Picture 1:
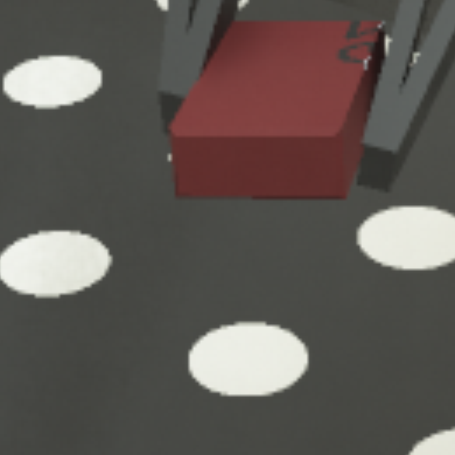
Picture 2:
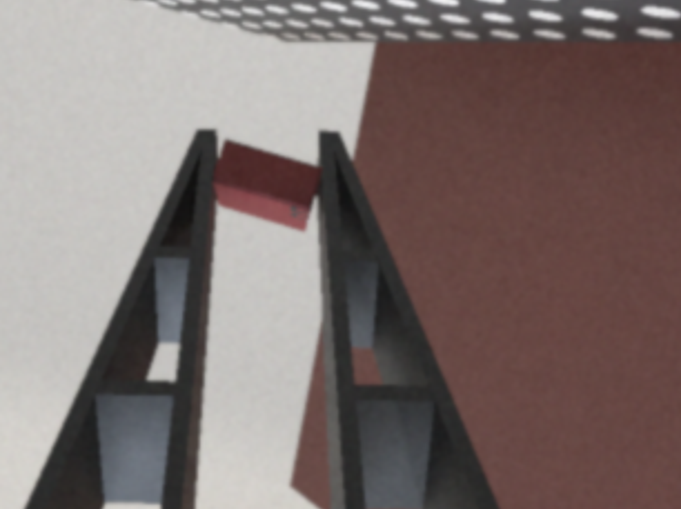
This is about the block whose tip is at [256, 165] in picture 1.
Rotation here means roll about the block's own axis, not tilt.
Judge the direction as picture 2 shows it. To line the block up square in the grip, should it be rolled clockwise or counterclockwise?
Counterclockwise
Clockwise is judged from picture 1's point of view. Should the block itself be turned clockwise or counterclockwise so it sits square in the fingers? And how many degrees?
Clockwise, 15.6°
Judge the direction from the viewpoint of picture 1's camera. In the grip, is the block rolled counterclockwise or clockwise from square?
Counterclockwise
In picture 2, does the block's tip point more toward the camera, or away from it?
Away
